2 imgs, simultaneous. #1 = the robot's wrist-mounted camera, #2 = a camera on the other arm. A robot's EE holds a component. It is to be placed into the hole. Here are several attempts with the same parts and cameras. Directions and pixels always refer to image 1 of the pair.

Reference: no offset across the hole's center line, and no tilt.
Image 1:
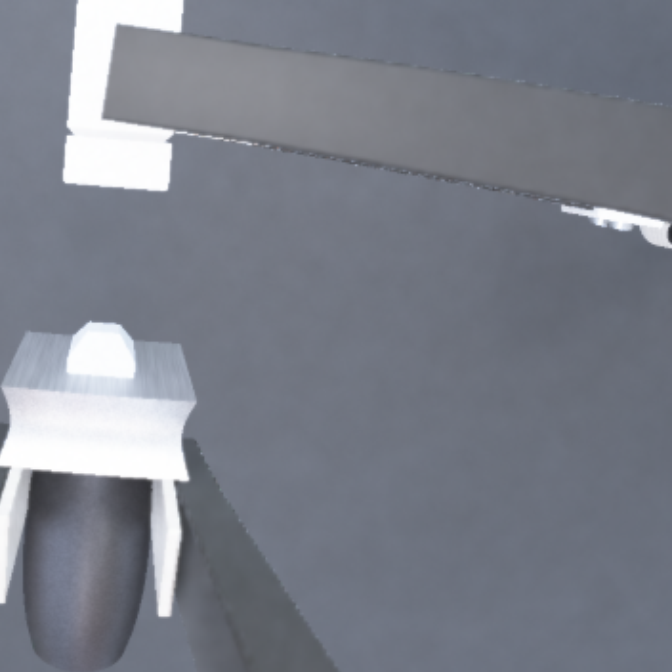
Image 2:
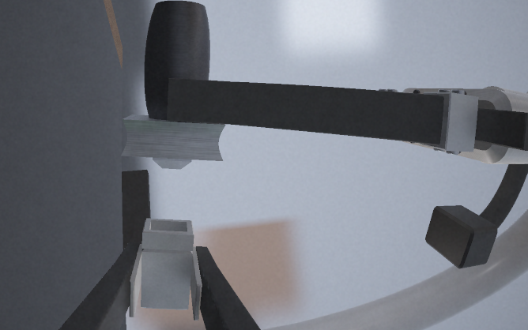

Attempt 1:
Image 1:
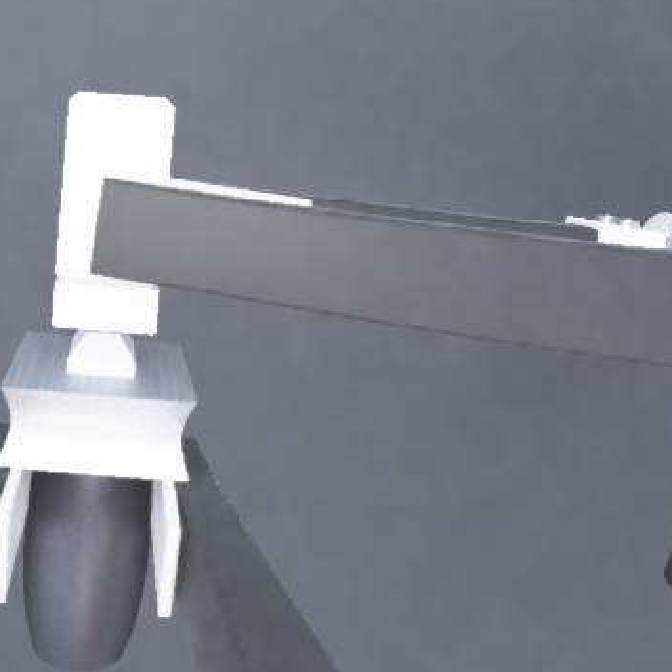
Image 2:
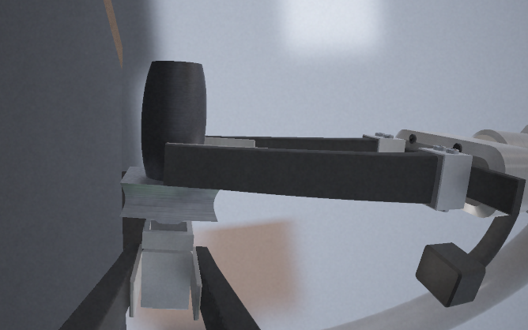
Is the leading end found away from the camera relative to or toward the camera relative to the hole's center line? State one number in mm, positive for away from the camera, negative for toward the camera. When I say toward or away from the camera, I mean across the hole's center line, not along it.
0.1
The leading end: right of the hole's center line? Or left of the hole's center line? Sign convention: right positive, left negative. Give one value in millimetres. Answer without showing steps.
0.1
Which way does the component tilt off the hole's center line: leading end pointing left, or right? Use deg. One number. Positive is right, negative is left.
0
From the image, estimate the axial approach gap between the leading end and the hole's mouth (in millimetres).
1.8 mm

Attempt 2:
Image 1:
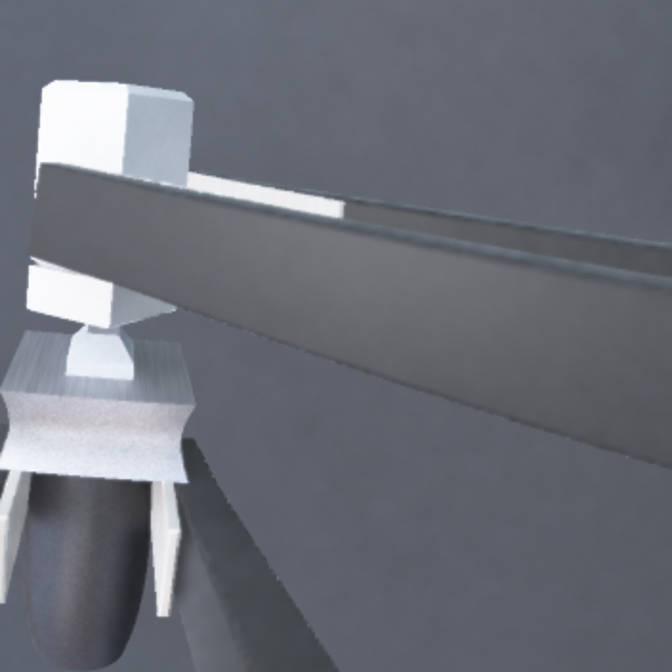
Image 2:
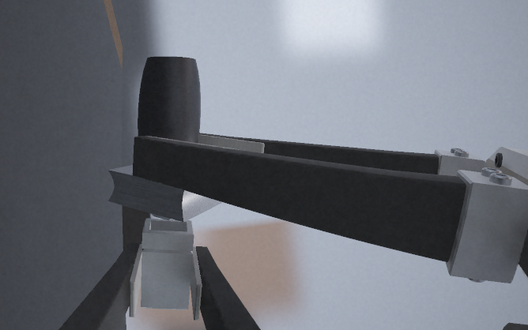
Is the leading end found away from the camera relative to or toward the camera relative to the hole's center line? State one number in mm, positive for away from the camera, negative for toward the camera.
1.7
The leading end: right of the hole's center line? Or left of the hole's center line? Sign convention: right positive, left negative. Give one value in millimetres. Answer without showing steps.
0.2
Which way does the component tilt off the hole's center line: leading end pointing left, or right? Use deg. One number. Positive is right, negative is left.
0
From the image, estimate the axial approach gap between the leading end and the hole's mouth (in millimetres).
3.4 mm

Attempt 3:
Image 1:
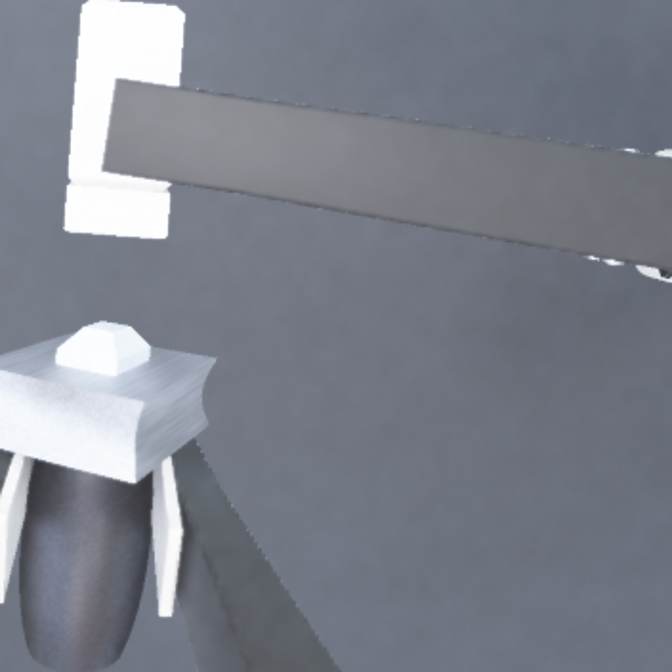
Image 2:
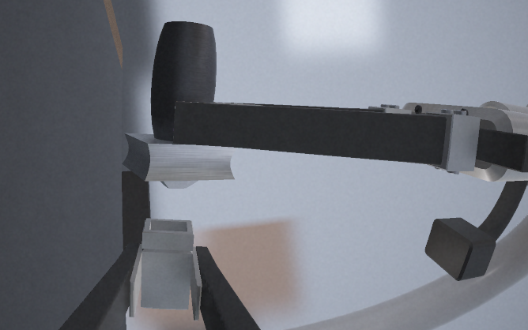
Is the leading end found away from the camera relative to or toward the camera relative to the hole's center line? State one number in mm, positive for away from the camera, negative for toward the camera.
-1.7
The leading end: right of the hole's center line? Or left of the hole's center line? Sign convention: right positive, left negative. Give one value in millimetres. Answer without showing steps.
0.0
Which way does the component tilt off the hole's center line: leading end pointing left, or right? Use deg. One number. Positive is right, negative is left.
1
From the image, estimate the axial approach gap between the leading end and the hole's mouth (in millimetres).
16.1 mm
